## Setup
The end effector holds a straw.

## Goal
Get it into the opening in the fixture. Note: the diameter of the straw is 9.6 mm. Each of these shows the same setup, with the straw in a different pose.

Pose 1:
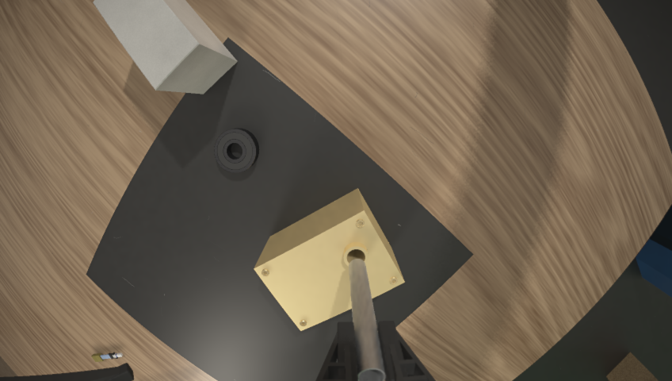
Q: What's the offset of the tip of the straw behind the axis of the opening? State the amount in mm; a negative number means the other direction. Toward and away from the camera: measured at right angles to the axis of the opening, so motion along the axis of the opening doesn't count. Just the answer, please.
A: 0.0

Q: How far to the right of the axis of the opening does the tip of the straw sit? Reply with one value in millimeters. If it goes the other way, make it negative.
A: 0.0
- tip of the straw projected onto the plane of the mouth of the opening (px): [356, 257]
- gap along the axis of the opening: 11.3 mm

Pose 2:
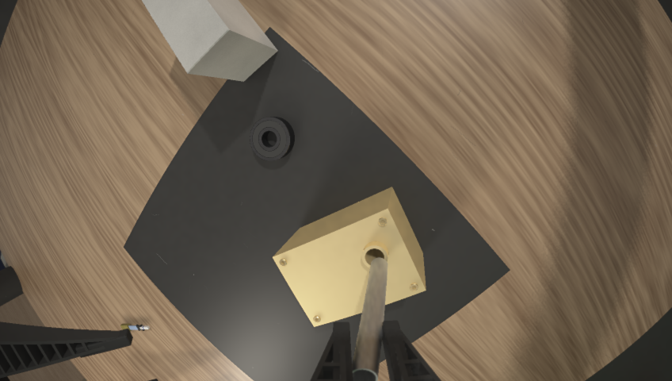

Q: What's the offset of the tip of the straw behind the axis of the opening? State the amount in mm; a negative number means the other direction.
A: 3.3

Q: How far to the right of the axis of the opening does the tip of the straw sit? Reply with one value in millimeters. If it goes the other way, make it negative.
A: 3.4
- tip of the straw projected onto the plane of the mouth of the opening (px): [379, 264]
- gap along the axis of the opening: 1.6 mm

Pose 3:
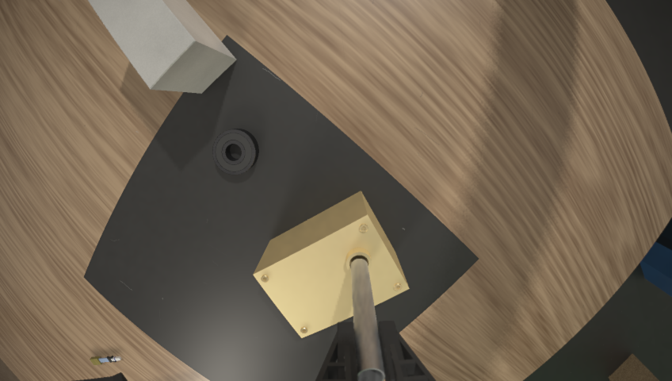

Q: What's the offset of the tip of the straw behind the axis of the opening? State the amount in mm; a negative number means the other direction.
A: 0.0

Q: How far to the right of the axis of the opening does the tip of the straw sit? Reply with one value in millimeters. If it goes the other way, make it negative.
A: 0.0
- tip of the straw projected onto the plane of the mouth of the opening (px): [359, 263]
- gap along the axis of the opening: 3.2 mm

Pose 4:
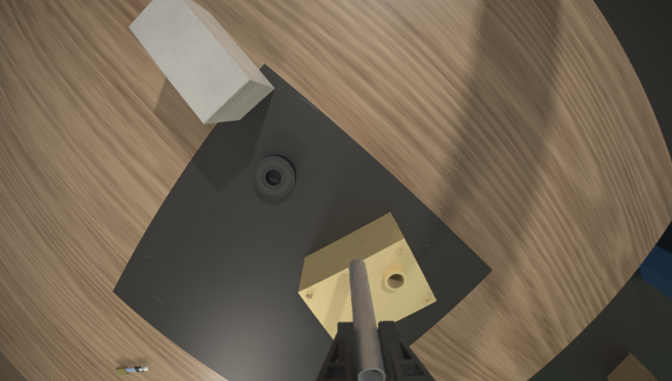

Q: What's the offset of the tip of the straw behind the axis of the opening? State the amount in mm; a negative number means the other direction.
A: -27.0

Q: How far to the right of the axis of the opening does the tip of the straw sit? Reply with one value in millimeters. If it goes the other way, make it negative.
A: -20.1
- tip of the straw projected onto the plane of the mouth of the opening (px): [355, 252]
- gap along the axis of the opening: 18.8 mm

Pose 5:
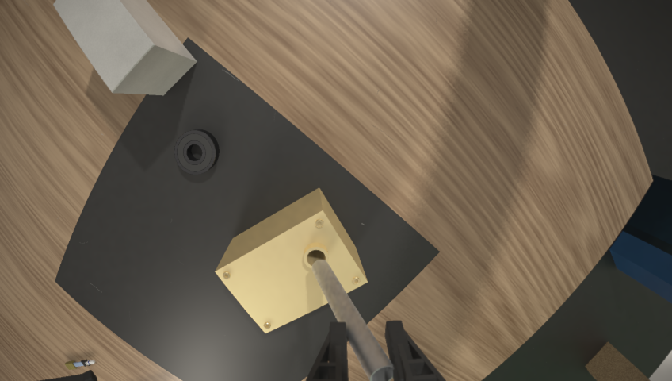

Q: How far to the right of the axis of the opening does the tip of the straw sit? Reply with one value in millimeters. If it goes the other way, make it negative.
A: 1.9
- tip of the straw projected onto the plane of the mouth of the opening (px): [319, 258]
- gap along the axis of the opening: 11.3 mm

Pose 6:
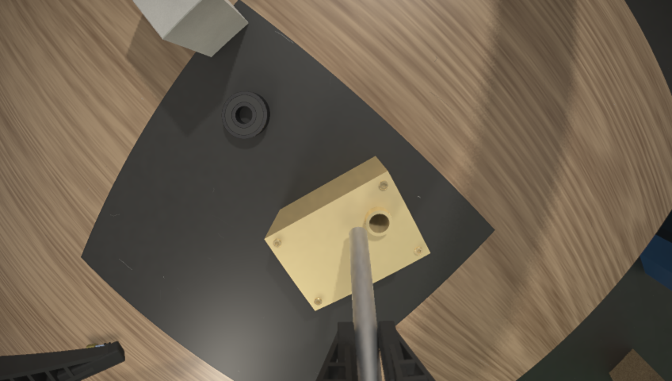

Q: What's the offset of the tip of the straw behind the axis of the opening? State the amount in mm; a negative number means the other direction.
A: 0.9

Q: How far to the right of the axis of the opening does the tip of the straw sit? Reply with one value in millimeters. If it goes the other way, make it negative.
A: -12.2
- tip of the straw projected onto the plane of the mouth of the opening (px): [357, 231]
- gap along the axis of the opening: 3.8 mm

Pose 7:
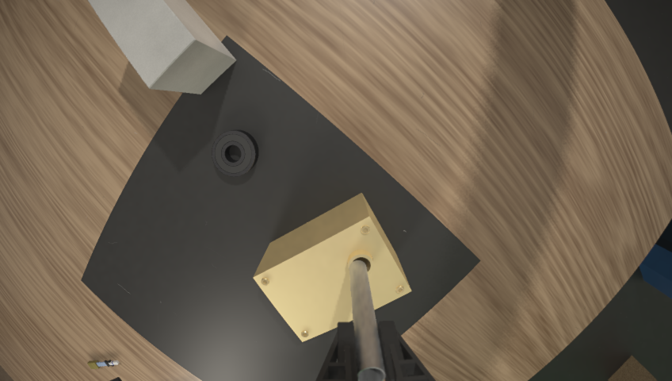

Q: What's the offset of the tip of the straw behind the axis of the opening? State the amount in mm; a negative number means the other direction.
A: 0.8

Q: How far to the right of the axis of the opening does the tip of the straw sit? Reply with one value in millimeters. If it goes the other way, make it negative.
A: -1.9
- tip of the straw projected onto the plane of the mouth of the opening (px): [357, 267]
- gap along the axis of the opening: 0.2 mm

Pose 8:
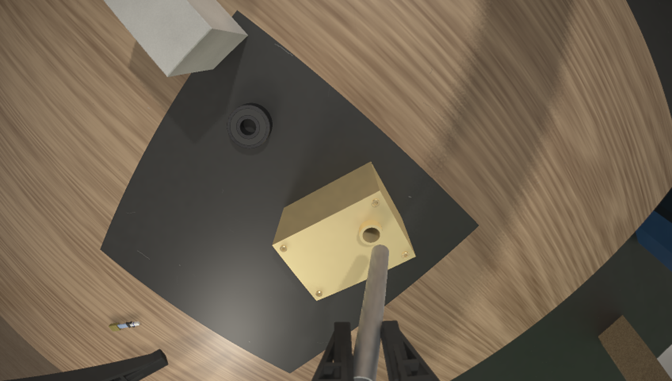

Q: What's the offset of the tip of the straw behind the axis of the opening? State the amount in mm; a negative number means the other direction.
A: -4.0

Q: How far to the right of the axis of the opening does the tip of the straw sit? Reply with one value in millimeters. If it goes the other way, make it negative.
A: 3.2
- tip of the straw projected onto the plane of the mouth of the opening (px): [375, 228]
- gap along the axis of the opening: 25.2 mm
